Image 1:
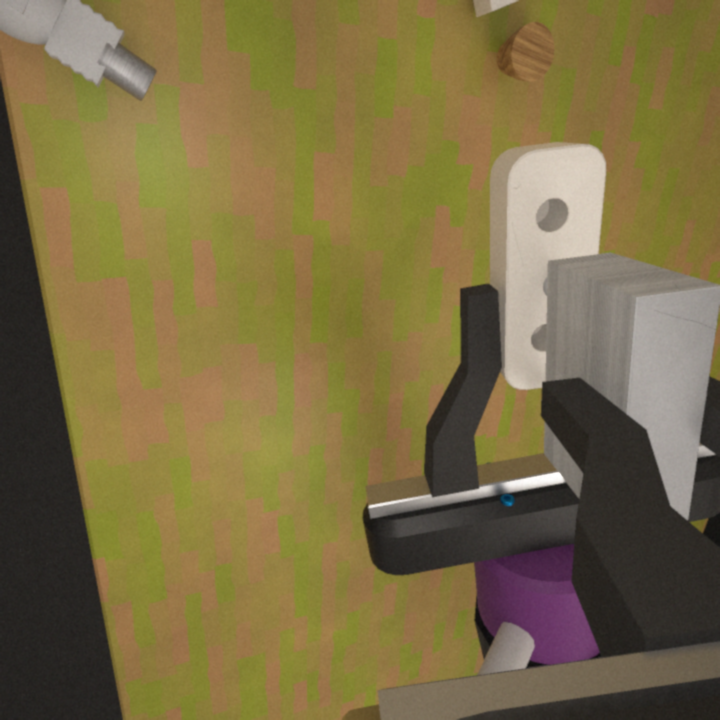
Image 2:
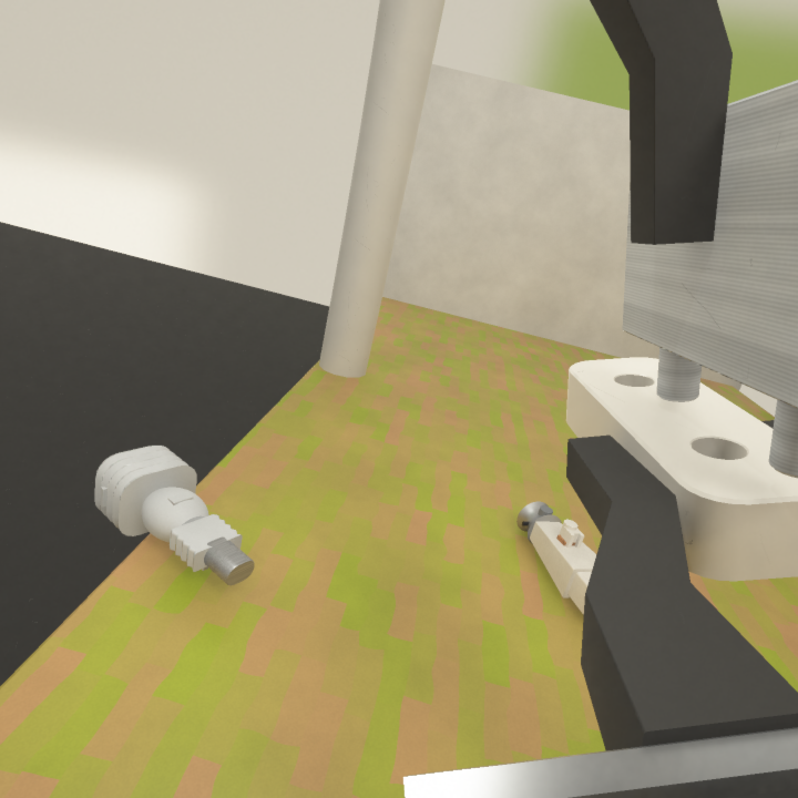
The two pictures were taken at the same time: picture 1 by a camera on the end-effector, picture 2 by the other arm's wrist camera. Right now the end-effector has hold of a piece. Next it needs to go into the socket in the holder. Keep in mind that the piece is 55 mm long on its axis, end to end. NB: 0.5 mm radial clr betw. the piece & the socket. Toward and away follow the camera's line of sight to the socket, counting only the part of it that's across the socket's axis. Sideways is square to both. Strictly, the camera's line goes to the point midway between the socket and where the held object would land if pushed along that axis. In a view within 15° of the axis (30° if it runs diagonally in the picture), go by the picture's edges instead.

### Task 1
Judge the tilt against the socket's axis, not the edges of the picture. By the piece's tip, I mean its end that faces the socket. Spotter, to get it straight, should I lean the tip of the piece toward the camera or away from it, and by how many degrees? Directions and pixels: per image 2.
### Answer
Away from the camera, 3.6°

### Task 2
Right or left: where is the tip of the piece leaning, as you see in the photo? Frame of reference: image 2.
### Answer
right

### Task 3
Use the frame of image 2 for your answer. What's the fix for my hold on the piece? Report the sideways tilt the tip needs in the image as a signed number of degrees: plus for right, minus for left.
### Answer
-2.5°

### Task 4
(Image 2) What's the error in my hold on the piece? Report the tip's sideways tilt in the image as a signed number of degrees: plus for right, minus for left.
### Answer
2.5°

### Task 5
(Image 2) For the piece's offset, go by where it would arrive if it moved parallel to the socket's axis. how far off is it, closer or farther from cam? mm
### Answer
closer, 16.6 mm

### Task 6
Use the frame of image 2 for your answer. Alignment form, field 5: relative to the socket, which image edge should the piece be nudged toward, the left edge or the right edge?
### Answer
Left edge

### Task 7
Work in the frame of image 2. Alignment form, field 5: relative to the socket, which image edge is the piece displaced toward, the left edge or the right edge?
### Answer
Right edge
